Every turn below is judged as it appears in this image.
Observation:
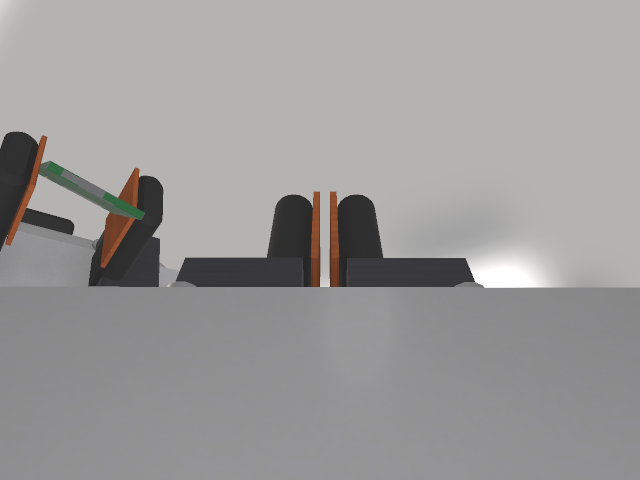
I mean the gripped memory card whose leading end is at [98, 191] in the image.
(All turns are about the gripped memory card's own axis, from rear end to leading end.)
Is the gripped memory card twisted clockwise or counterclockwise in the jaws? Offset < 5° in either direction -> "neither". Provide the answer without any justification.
Clockwise
